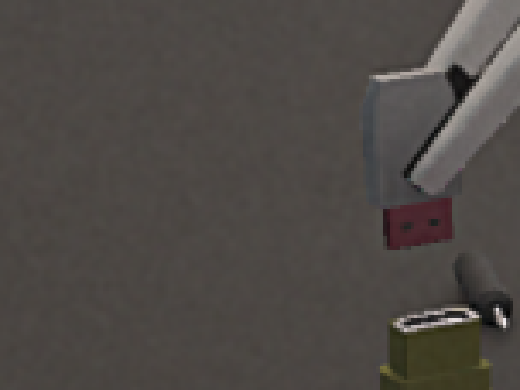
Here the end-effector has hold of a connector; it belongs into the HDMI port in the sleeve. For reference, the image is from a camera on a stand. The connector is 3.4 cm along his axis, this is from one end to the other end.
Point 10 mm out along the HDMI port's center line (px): [433, 271]
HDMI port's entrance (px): [434, 319]

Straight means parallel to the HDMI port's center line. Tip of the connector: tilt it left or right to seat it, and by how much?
Left by 2°

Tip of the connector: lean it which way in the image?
Left
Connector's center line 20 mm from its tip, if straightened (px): [414, 146]
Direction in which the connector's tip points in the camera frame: [0.07, 0.98, 0.19]

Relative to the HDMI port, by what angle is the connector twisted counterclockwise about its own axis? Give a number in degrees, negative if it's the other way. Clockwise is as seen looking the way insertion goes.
0
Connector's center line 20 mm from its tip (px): [411, 145]
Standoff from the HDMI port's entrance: 14 mm

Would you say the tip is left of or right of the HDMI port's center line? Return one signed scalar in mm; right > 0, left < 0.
-3
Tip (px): [417, 243]
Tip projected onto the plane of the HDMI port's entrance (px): [418, 310]

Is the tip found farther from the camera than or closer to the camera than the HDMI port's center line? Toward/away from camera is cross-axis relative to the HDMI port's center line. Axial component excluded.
Farther
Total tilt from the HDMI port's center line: 4 deg
